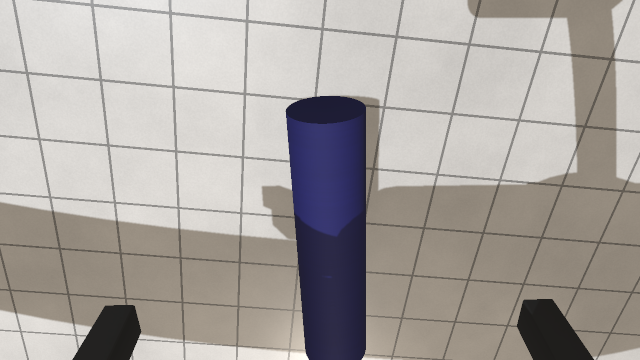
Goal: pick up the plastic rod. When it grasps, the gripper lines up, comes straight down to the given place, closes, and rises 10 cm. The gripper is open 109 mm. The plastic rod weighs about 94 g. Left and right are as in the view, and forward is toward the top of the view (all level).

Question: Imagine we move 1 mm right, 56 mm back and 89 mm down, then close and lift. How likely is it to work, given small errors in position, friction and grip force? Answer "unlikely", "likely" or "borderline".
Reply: likely

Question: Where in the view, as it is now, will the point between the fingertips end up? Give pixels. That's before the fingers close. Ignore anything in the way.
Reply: [326, 271]

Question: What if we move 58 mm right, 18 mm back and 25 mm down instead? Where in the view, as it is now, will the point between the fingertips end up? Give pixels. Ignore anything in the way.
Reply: [491, 301]

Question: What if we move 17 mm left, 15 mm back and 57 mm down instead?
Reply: [283, 242]

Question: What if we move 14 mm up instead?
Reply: [330, 354]

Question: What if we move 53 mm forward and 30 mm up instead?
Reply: [338, 214]

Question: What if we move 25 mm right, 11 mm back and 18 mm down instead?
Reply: [403, 302]

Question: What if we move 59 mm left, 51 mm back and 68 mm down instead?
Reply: [196, 293]
